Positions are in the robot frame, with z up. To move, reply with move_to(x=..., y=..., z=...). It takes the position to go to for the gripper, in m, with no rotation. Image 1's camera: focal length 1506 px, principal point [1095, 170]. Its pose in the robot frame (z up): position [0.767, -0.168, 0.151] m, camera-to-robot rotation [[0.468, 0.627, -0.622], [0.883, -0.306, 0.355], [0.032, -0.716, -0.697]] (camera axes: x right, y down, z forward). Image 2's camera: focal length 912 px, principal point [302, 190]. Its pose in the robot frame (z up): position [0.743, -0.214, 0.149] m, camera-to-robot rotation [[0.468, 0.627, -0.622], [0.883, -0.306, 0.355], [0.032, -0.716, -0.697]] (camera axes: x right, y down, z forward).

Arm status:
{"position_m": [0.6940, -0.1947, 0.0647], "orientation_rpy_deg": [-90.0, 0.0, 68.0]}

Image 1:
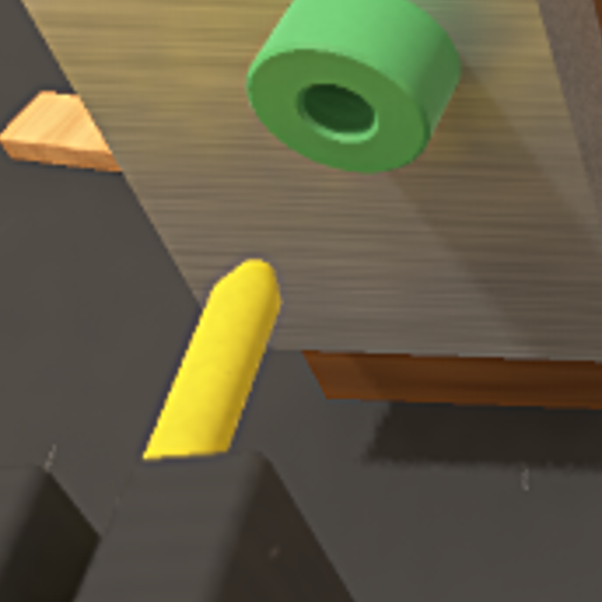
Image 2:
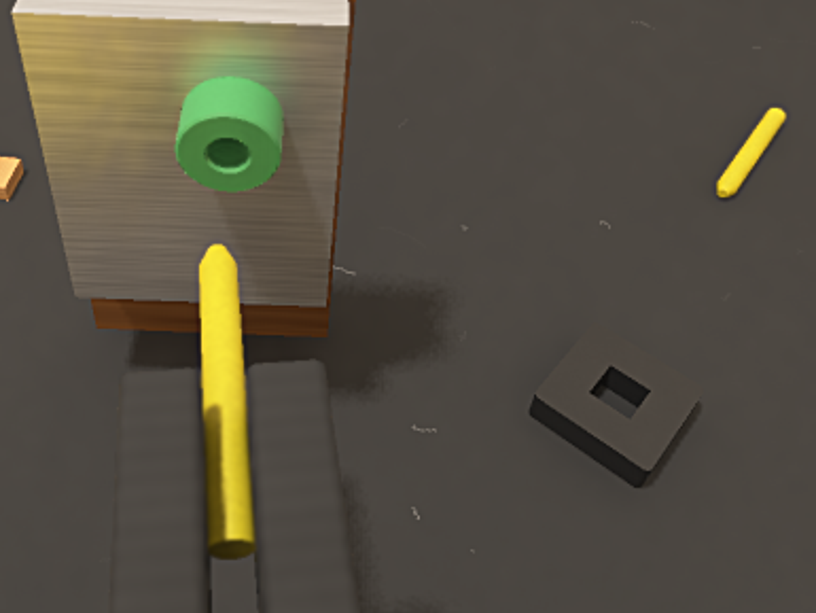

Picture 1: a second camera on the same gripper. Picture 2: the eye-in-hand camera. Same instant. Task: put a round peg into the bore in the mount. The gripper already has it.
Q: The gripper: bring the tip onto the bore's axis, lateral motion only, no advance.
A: move_to(x=0.6940, y=-0.1947, z=0.0658)
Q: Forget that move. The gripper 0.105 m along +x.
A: move_to(x=0.7990, y=-0.1947, z=0.0647)
